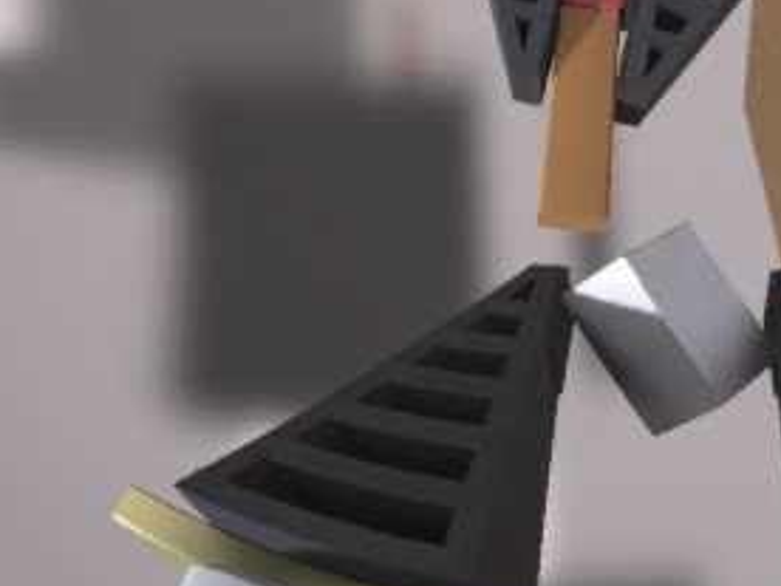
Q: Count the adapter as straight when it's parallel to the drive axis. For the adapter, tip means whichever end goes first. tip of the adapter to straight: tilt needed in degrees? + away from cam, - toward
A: +3°

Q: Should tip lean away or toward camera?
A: away

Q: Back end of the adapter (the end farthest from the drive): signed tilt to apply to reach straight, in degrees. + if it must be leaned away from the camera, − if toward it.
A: -3°

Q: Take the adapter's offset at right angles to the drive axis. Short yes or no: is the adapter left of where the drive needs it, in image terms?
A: No

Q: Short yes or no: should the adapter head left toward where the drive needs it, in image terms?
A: Yes

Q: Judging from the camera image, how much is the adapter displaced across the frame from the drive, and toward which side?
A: 9.7 mm toward the right

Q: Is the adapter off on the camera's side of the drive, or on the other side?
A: the camera's side

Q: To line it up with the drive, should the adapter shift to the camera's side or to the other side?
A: the other side

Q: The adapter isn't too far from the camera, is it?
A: No, it isn't.

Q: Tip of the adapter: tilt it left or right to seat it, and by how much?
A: Right by 34°

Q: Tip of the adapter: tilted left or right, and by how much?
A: Left by 34°

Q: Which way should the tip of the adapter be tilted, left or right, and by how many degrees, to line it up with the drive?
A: Right, 34 degrees
